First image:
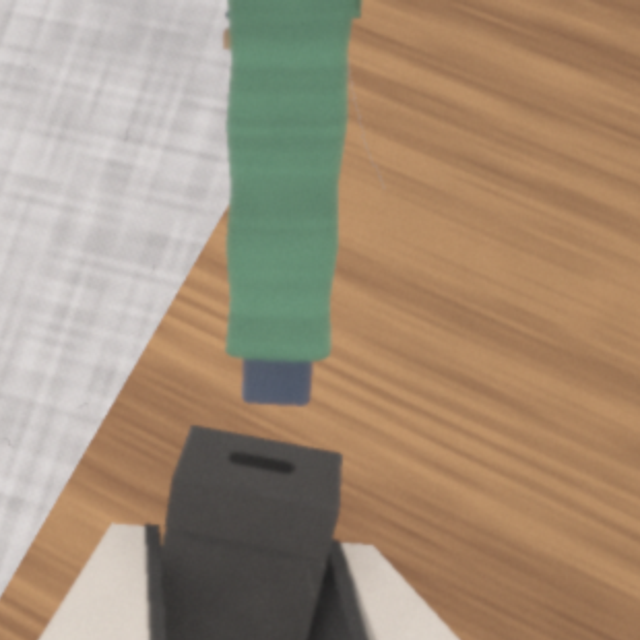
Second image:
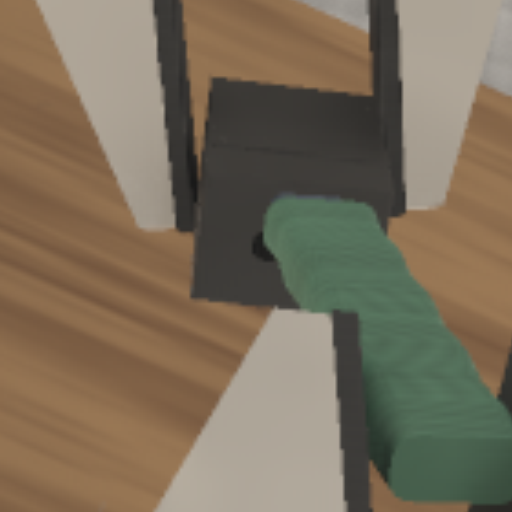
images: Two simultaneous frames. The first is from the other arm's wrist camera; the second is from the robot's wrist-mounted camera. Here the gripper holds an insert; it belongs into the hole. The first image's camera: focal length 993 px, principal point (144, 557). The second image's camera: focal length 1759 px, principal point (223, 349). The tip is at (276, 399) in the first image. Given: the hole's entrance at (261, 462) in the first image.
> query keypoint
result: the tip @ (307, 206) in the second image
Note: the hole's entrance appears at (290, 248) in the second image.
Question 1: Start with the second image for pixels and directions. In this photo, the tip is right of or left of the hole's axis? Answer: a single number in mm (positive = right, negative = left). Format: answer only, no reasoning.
1.6
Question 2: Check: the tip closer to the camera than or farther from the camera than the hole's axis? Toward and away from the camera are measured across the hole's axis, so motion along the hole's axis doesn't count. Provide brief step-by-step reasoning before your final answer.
The second image: tip at (307, 206), hole at (290, 248)
The first image: tip at (276, 399), hole at (261, 462)
Let g be the gap along the axis, d the offset away from the second image's camera, and s the offset to the right in the second image
s ≈ 1.6 mm
In the second image it looks -3.2 mm out along the axis: 0.44 g + 0.9 d - 0.01 s = -3.2
In the first image it looks 5.6 mm out along the axis: 0.9 g + 0.44 d - 0.09 s = 5.6
Solving: g = 10.7 mm, d = -8.7 mm
Answer: closer
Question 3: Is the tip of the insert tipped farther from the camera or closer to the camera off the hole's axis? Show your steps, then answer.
Tip at (307, 206)
30 mm back along its center line: (397, 363)
If it were straight, that would be at (322, 403)
The difference has a component of 31.9 px closer to the camera
At about 13.65 px/mm, that's 31.9 / 13.65 = 2.3 mm
Its tail end leans asin(2.3 / 30) = 4° that way, so its tip points farther from the camera
Answer: farther
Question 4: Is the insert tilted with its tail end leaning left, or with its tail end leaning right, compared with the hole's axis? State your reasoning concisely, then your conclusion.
Tip at (307, 206)
30 mm back along its center line: (397, 363)
If it were straight, that would be at (322, 403)
The difference has a component of 77.2 px right
At about 15.74 px/mm, that's 77.2 / 15.74 = 4.9 mm
Its tail end leans asin(4.9 / 30) = 9° that way, so its tip points left
Answer: right
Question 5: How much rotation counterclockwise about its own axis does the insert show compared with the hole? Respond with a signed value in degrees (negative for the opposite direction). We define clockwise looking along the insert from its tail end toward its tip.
0
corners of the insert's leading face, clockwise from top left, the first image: (243, 392), (311, 395), (309, 407), (240, 403)
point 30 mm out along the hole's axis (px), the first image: (326, 143)
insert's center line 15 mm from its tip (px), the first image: (282, 226)
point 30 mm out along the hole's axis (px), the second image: (300, 433)
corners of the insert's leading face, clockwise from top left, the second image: (273, 192), (345, 196), (342, 221), (269, 216)
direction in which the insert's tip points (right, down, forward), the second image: [-0.15, -0.40, 0.90]
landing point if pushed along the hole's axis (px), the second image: (303, 154)
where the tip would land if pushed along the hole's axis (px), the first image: (254, 505)
